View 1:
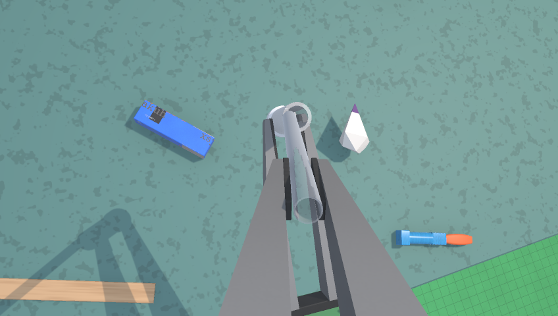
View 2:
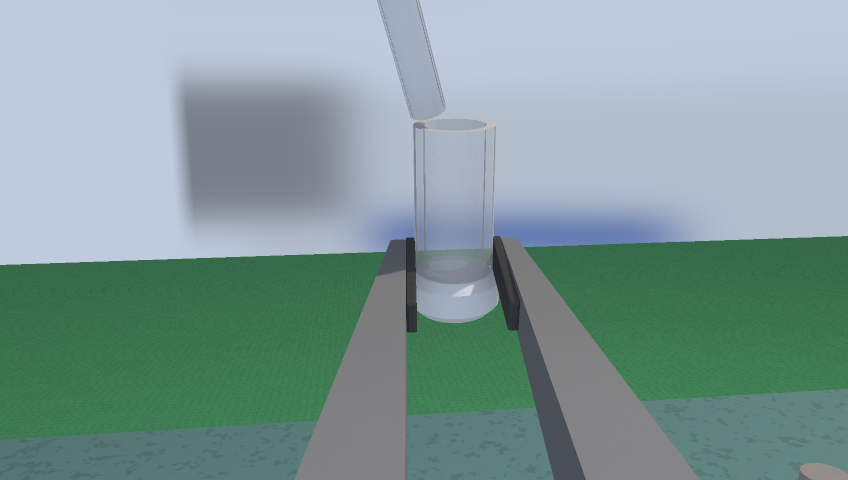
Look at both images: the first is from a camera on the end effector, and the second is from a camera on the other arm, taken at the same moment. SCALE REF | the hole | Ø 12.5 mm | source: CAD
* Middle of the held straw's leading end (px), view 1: (289, 117)
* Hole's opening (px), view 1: (297, 117)
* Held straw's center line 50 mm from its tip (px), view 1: (293, 138)
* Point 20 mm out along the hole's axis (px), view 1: (308, 113)
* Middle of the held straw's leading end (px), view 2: (428, 111)
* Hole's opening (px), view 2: (454, 124)
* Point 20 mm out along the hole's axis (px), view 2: (455, 17)
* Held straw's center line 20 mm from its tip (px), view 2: (400, 10)
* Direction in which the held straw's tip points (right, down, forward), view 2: [0.25, 0.80, 0.54]
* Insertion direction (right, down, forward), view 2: [0.01, 0.94, 0.35]
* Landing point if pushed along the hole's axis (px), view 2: (428, 124)
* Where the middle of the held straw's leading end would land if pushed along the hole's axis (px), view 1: (288, 117)
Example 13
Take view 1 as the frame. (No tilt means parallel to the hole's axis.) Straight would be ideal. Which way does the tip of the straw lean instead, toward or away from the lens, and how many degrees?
Away from the lens, 16.2°
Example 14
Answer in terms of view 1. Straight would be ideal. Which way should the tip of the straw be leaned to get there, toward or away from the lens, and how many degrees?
Toward the lens, 16.2°
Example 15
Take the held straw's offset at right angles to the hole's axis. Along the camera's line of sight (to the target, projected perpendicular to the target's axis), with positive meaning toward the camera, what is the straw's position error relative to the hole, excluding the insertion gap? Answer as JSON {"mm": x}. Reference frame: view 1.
{"mm": 5}
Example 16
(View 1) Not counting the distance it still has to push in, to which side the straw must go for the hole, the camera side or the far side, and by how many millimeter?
To the far side, 5 mm.
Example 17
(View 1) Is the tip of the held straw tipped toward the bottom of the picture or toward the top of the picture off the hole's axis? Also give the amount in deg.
Up, 10.5 degrees
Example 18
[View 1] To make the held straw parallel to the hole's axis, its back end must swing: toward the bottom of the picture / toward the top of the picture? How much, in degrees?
Up, 10.5 degrees
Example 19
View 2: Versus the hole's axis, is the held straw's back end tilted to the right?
No
